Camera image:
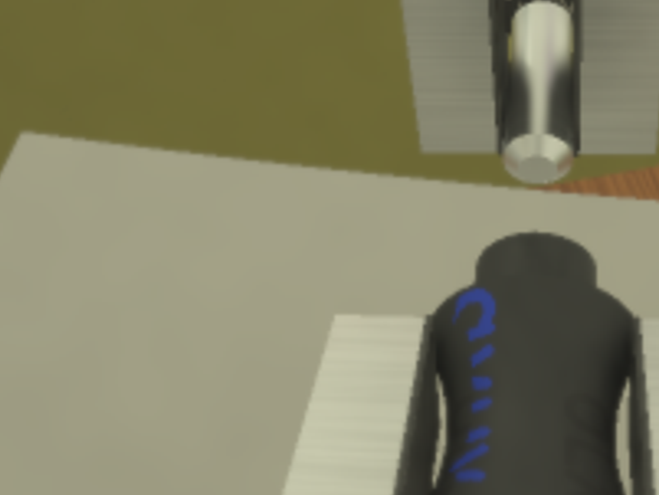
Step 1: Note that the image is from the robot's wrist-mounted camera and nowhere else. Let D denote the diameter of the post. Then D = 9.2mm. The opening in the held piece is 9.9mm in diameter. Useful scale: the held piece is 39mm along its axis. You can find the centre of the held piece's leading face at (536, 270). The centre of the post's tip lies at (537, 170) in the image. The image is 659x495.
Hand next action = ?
Shift the held piece 3.3 mm toward the viewer. Then slide it straight on.
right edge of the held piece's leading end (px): (597, 272)
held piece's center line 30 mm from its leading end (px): (529, 482)
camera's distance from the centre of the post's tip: 15.5 cm
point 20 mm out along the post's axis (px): (533, 290)
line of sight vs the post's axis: 45°
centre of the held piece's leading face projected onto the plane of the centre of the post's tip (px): (538, 187)
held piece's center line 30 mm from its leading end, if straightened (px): (530, 482)
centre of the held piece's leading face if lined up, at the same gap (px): (535, 252)
